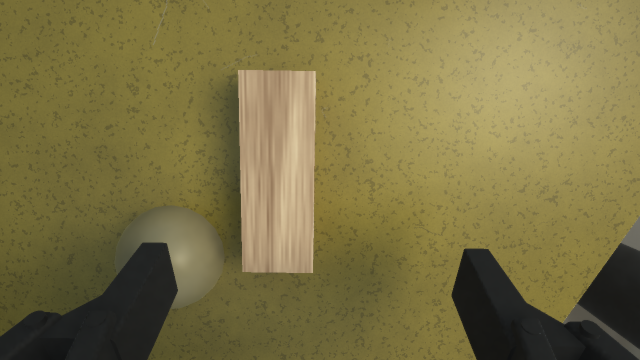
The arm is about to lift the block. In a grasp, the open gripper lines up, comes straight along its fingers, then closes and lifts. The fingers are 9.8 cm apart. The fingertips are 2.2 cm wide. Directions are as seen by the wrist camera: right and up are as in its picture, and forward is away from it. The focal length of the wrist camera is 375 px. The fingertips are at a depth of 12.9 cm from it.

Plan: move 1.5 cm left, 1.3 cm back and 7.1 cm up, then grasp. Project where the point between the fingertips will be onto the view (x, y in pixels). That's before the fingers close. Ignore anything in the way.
(268, 51)

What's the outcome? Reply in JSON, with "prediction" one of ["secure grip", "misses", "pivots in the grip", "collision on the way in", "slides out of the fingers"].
{"prediction": "misses"}
